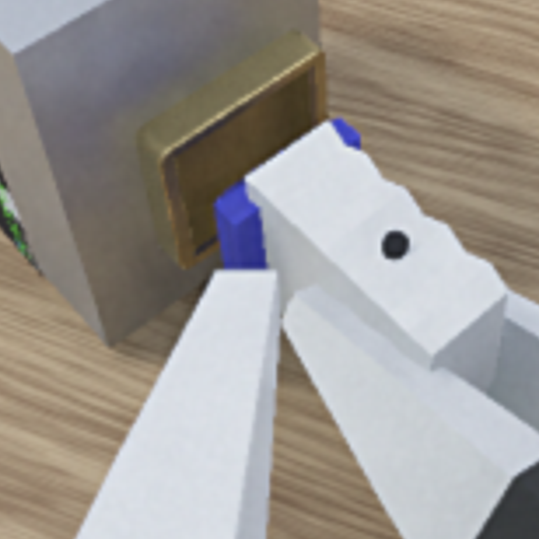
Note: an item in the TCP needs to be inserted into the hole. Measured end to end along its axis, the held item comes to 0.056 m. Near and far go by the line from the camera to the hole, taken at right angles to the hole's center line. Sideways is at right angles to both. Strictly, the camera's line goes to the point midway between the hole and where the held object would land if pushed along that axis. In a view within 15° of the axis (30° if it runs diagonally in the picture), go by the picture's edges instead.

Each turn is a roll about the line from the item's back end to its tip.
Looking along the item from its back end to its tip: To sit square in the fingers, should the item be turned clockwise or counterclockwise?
clockwise
